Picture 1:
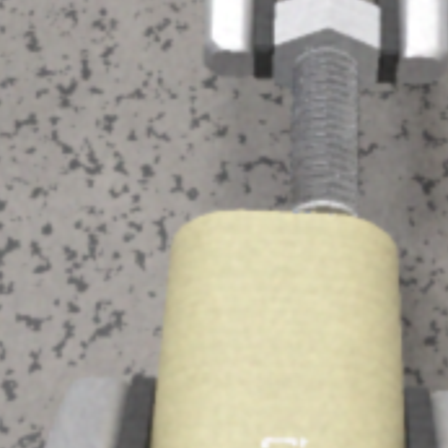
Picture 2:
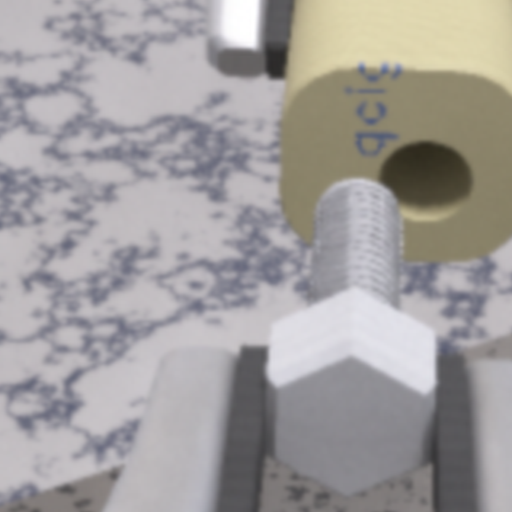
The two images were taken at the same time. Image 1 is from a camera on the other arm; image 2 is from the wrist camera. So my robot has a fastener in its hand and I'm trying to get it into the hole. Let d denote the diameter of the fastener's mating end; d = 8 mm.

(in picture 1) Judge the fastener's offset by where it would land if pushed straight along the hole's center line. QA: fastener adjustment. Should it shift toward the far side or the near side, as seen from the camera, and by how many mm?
Far side, 1 mm

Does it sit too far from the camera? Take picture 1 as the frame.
No.

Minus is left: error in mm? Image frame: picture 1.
6 mm

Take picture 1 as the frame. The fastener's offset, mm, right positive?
6 mm

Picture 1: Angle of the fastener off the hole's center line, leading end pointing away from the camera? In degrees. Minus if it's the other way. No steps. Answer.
4

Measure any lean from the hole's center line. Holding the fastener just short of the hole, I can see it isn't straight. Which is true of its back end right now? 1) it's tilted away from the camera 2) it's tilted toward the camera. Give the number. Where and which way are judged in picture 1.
2
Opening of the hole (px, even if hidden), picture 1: (264,279)
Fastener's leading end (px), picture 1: (323,224)
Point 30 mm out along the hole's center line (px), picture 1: (273,67)
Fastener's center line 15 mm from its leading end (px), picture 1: (325,112)
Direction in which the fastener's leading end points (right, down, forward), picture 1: [-0.04, 0.75, -0.66]
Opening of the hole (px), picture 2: (425,181)
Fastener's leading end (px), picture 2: (357,215)
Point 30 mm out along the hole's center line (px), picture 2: (431,402)
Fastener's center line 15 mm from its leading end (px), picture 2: (353,313)
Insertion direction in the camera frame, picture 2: [0.04, -0.38, 0.92]
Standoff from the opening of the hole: 7 mm
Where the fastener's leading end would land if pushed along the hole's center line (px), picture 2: (359,172)
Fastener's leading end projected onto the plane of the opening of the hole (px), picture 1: (323,277)
